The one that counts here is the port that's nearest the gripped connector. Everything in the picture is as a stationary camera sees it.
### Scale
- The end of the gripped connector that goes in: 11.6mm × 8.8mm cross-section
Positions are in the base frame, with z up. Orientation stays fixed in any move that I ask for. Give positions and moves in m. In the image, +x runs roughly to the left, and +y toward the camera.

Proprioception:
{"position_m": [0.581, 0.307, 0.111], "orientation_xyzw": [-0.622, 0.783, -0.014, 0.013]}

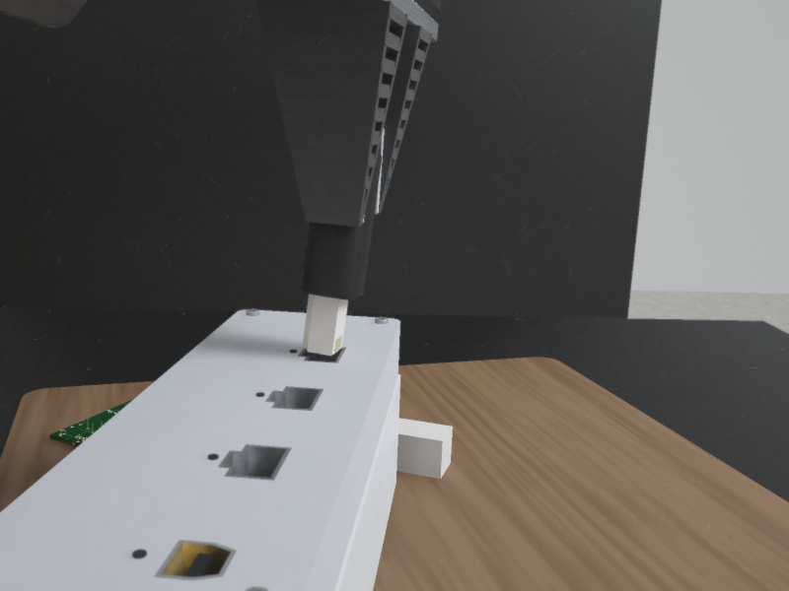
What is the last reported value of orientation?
[-0.622, 0.783, -0.014, 0.013]
